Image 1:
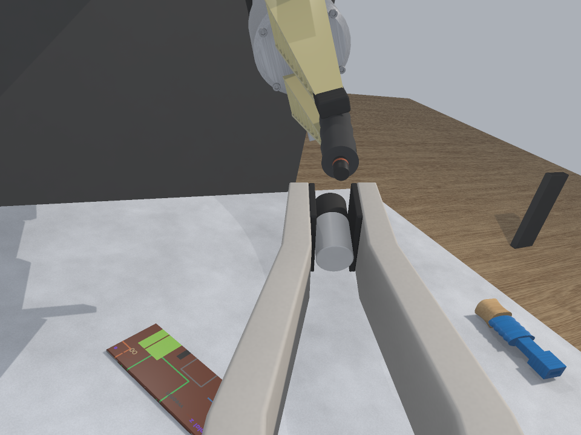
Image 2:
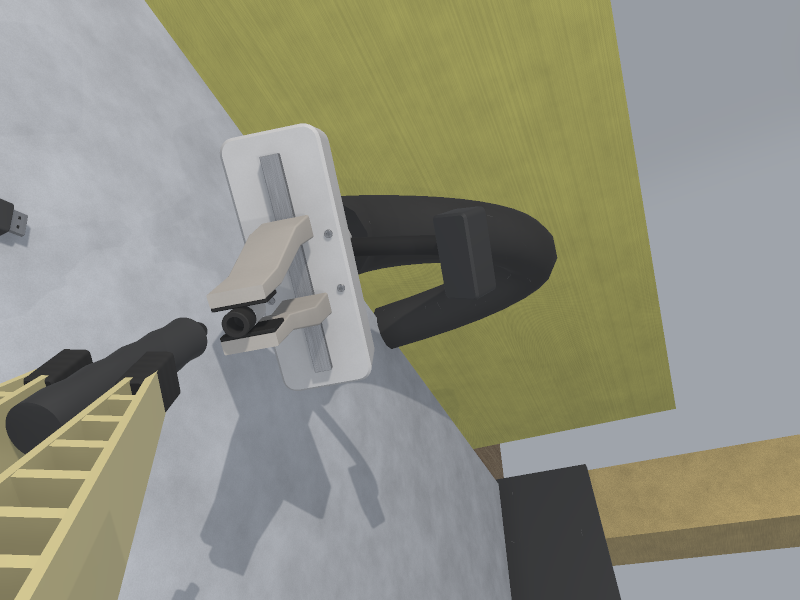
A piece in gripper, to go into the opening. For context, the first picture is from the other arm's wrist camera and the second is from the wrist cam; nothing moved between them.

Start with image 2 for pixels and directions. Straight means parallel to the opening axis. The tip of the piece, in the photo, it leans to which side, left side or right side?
right

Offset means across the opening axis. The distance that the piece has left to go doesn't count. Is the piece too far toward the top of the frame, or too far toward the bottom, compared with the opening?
Too far toward the top

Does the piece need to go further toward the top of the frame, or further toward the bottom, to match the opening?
Further toward the bottom

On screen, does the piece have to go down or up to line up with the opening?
Down

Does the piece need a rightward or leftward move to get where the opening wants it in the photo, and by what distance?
Rightward, 4.4 mm

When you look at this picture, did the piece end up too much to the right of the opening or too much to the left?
left
